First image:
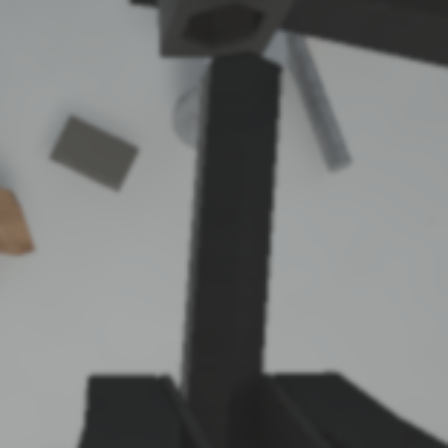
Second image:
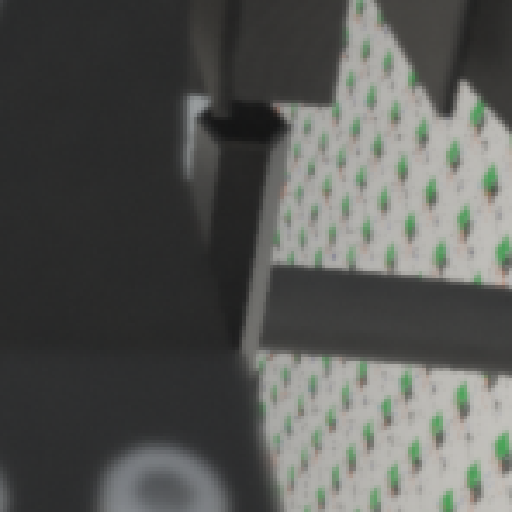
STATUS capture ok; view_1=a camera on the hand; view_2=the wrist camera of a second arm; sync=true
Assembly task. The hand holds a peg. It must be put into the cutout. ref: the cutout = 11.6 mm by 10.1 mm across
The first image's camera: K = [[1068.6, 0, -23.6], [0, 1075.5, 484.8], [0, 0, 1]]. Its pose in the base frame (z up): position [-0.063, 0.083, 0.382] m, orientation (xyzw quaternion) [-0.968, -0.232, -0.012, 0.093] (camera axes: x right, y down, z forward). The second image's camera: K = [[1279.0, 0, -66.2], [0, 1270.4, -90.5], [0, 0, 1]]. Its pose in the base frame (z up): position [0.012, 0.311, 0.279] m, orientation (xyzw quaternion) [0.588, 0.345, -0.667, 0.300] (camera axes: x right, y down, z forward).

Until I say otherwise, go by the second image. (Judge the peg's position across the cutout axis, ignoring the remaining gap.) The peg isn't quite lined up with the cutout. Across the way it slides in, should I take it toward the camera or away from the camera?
away

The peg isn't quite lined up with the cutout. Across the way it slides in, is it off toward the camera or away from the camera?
toward

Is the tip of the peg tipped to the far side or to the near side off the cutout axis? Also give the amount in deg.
near side, 6 deg

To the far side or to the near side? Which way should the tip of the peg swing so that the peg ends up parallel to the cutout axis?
far side

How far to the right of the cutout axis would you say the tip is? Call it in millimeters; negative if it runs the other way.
-0.3

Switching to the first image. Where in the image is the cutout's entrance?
[224, 27]

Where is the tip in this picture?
[241, 68]

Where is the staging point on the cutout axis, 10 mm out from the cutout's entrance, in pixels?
[226, 97]

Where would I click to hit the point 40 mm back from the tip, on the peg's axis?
[222, 357]

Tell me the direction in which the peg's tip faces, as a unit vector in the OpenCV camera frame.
[0.09, -0.99, 0.09]

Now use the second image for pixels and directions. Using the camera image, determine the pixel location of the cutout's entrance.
[253, 63]

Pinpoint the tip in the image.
[244, 117]

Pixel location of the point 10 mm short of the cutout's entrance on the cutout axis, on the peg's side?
[245, 133]

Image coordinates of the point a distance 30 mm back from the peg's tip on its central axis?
[221, 293]

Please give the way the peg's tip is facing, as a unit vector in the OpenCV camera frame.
[-0.03, -0.85, -0.53]

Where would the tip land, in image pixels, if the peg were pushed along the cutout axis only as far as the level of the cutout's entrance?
[249, 73]

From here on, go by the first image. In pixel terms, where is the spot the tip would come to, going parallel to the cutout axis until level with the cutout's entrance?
[240, 25]

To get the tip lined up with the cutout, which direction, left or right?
left

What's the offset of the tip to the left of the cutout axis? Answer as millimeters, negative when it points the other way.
-2.1
